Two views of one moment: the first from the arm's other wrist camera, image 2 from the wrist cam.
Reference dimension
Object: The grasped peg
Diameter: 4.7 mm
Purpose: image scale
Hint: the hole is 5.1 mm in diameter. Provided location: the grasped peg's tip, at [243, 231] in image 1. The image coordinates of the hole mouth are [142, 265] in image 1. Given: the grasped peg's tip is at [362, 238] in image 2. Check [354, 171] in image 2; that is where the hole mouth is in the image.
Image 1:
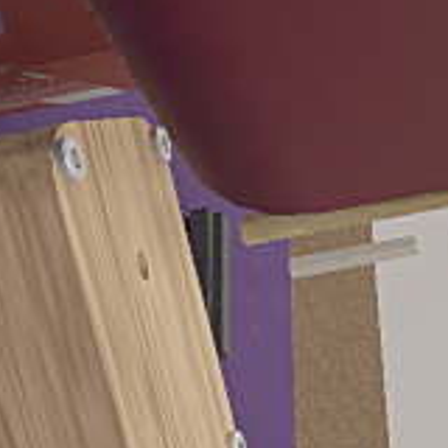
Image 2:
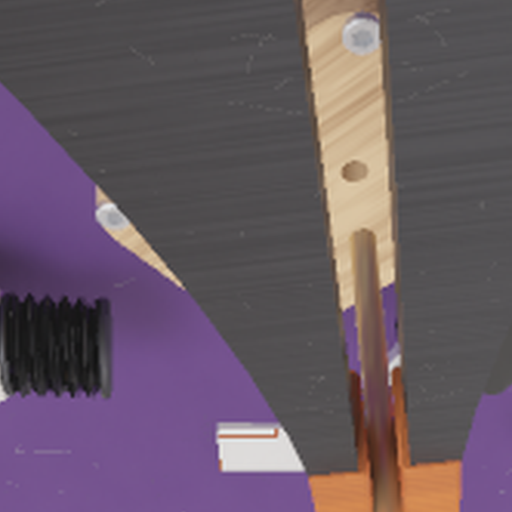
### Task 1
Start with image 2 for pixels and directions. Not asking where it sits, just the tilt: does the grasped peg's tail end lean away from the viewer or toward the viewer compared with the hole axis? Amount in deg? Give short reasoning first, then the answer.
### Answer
Tip at [362, 238]
50 mm back along its center line: [386, 491]
If it were straight, that would be at [377, 483]
The difference has a component of 8.5 px away from the viewer
At about 3.29 px/mm, that's 8.5 / 3.29 = 2.6 mm
Its tail end leans asin(2.6 / 50) = 3° that way, so its tip points toward the viewer
Answer: 3° away
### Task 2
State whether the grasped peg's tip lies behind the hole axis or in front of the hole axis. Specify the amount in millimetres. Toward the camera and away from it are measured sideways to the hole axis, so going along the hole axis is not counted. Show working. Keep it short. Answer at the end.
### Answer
Image 2: tip at [362, 238], hole at [354, 171]
Image 1: tip at [243, 231], hole at [142, 265]
Let g be the gap along the axis, d the offset away from image 2's camera, and s the offset to the right in image 2
s ≈ 0.7 mm
In image 2 it looks 10.8 mm out along the axis: 0.7 g + 0.71 d = 10.8
In image 1 it looks 16.9 mm out along the axis: 0.95 g + 0.28 d + 0.16 s = 16.9
Solving: g = 18.6 mm, d = -3.1 mm
Answer: 3.1 mm in front
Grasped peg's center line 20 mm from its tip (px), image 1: [361, 209]
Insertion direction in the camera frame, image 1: [-0.98, 0.17, 0.09]
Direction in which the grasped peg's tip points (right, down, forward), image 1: [-0.98, 0.18, 0.03]
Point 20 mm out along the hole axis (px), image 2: [359, 257]
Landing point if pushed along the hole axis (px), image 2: [357, 157]
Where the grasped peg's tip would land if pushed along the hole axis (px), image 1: [134, 252]
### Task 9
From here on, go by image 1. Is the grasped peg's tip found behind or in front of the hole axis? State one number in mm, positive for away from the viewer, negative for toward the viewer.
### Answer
-2.5
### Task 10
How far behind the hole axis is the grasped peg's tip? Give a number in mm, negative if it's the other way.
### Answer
-2.5
